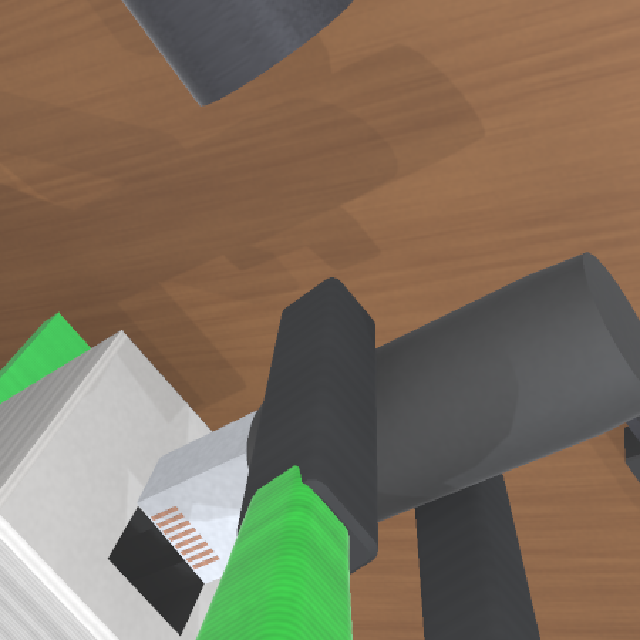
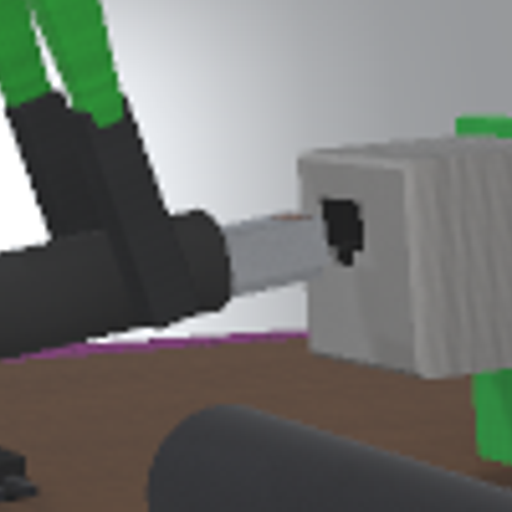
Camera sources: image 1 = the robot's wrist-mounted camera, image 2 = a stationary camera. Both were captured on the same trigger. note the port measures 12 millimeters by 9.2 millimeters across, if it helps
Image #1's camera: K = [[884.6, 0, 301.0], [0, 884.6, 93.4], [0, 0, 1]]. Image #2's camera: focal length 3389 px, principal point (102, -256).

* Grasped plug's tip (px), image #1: (180, 519)
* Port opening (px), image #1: (158, 569)
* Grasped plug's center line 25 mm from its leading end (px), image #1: (370, 436)
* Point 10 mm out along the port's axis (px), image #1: (220, 545)
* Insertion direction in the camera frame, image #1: [-0.72, 0.51, 0.48]
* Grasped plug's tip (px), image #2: (310, 236)
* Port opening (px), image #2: (342, 224)
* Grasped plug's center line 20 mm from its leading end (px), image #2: (179, 266)
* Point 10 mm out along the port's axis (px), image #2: (279, 231)
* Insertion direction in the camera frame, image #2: [0.91, -0.04, 0.41]
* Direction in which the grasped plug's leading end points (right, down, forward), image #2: [0.92, -0.15, 0.36]
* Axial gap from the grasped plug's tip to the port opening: 0.007 m
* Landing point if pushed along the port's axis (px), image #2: (356, 231)
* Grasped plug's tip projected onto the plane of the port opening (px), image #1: (137, 538)

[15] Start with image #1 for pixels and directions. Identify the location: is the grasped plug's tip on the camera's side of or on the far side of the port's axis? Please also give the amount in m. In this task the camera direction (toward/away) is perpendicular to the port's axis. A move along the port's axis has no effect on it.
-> 0.002 m to the camera's side

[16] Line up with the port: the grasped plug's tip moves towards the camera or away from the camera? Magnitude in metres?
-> 0.002 m away

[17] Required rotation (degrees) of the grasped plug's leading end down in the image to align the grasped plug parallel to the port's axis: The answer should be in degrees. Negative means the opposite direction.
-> -1

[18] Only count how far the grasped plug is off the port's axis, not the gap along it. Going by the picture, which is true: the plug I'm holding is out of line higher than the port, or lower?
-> higher

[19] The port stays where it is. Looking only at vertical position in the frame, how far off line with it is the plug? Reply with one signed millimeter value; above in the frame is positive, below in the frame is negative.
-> +4 mm

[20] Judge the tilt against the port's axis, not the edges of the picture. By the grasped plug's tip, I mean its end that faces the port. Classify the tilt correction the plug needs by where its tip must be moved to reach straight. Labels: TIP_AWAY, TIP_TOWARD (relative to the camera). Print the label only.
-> TIP_AWAY

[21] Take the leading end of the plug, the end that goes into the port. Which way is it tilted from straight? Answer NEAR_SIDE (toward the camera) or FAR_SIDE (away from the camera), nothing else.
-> NEAR_SIDE

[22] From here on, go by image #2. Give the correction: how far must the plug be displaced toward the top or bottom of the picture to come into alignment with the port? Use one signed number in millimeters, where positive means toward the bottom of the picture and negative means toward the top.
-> -1 mm

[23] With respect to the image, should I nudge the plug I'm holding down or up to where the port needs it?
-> up
